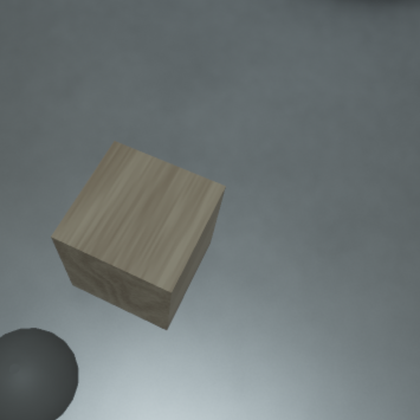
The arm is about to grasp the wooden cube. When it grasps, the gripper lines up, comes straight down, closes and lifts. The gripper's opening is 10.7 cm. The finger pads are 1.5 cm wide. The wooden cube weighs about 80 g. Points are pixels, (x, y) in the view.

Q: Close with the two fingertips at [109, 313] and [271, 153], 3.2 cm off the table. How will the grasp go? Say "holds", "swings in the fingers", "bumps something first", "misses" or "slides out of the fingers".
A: holds
